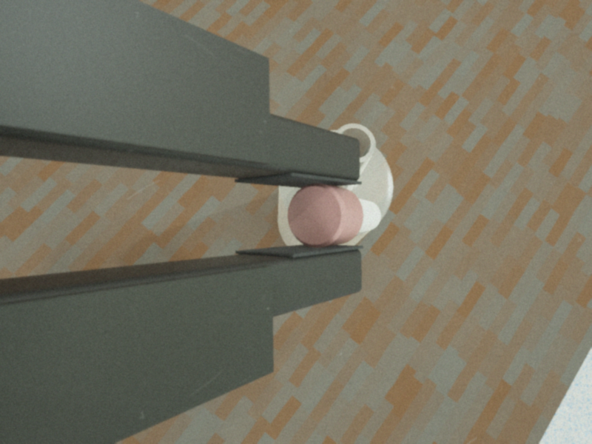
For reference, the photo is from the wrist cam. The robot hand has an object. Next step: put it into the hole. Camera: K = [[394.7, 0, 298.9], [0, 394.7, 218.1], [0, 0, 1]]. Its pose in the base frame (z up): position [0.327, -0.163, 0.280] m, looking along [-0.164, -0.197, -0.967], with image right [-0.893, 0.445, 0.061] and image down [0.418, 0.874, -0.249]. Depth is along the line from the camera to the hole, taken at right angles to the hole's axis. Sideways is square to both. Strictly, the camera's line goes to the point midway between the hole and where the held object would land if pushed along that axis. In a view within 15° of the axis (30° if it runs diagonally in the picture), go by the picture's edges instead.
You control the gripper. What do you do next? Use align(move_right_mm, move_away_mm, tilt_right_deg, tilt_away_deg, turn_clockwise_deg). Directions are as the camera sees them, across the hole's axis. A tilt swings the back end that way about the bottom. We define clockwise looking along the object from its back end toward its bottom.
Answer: align(-19.6, 28.4, 19, 29, 0)

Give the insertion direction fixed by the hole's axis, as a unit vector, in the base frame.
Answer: [0.00, 0.00, -1.00]

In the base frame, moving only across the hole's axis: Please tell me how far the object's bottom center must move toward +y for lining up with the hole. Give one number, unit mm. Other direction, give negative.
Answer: -31.8

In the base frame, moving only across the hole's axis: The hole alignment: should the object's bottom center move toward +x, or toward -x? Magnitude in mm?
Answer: -x, 13.4 mm

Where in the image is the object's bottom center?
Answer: (366, 215)

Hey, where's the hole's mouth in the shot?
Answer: (354, 143)

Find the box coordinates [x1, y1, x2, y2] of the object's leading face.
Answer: [352, 201, 380, 230]

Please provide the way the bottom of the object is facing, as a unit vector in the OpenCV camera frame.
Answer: [0.47, 0.00, 0.88]

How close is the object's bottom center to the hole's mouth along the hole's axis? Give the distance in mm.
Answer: 7.1 mm

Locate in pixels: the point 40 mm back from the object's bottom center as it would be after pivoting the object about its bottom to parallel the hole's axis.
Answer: (396, 181)

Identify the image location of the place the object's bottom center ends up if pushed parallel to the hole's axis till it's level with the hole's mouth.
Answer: (362, 220)
